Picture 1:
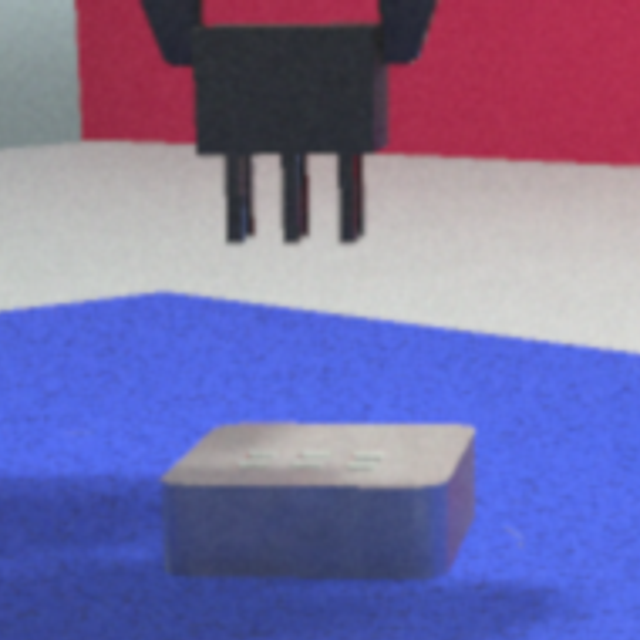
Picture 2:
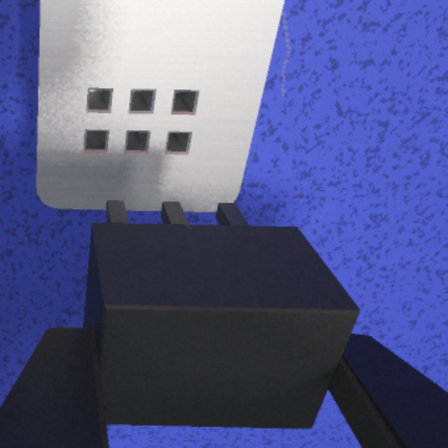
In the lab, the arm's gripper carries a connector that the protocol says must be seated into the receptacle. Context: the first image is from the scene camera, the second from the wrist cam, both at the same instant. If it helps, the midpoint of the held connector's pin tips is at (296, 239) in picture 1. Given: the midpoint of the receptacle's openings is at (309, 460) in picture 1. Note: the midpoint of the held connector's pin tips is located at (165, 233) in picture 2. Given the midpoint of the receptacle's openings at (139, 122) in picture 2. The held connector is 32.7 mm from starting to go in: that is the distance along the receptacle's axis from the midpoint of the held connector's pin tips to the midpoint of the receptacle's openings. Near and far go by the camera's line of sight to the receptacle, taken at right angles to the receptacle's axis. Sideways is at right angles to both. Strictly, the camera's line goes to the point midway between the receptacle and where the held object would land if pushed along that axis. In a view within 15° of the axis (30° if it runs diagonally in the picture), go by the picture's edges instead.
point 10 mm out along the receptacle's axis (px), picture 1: (307, 393)
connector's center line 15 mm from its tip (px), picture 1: (293, 131)
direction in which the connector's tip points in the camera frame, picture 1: [0.01, 0.95, 0.31]
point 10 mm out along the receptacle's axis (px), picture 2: (147, 141)
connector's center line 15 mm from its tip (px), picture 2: (187, 293)
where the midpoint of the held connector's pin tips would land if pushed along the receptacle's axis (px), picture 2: (135, 149)
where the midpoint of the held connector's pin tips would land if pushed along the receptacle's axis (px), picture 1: (302, 467)
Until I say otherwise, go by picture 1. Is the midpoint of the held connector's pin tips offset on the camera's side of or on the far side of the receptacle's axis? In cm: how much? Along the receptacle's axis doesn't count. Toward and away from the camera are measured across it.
0.54 cm to the camera's side
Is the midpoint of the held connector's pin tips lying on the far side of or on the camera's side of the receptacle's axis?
camera's side
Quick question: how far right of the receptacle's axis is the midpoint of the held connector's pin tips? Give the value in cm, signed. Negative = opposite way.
-0.11
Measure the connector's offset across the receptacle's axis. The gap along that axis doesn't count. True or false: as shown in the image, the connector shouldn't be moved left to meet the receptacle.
True
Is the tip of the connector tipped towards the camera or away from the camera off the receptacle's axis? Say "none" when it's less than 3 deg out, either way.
none
